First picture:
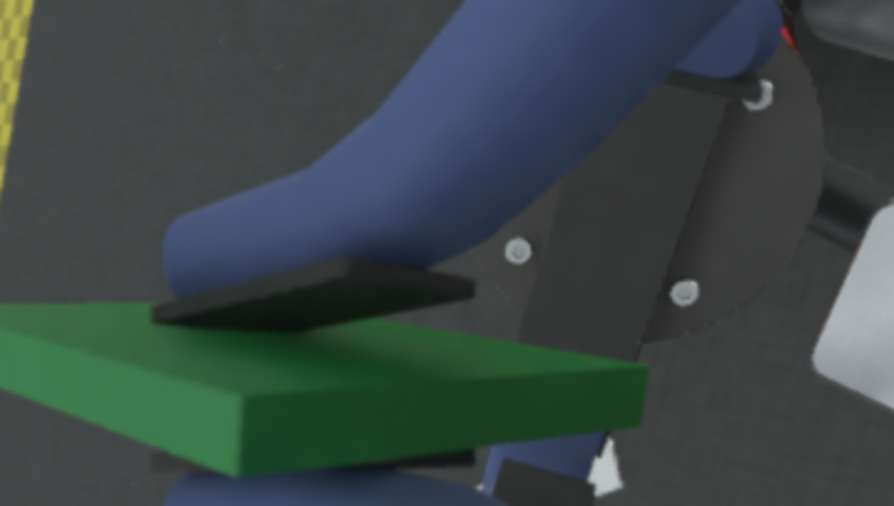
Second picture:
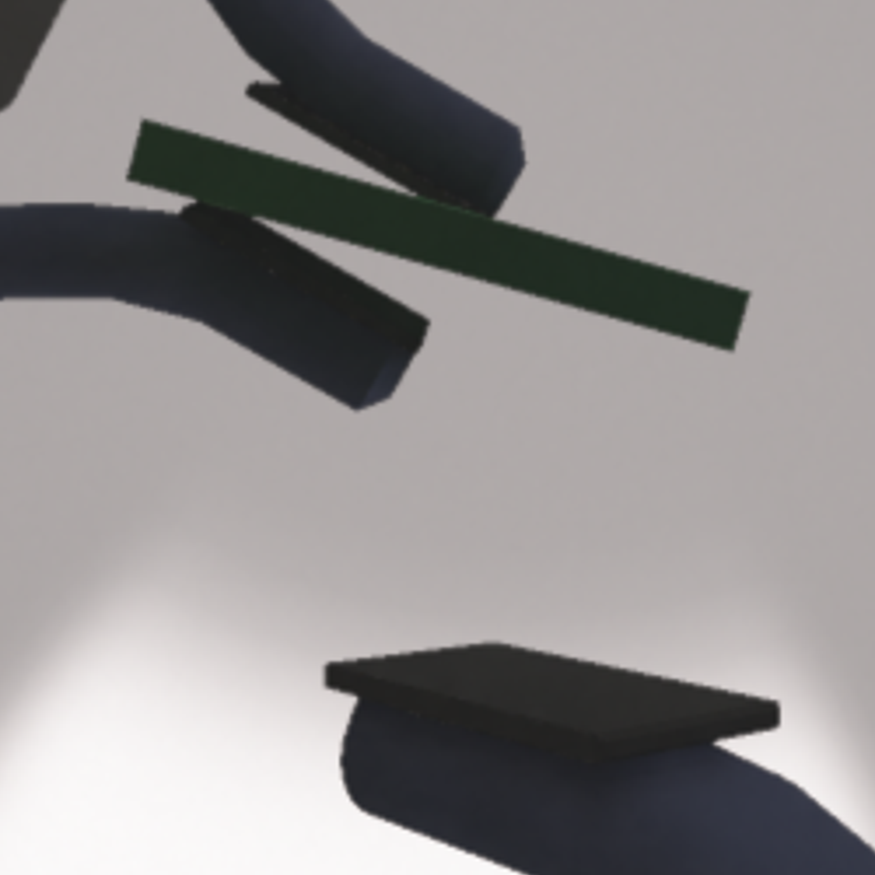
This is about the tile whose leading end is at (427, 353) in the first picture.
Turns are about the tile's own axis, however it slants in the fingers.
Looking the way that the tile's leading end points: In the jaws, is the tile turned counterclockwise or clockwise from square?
clockwise
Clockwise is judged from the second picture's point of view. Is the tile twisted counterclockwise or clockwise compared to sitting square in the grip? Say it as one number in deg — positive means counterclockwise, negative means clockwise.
14
